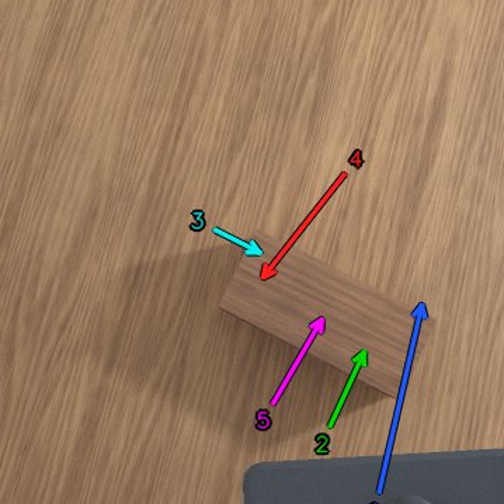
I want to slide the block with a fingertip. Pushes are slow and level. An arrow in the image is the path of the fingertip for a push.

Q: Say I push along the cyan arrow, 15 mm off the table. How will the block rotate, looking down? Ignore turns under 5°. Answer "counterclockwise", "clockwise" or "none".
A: none
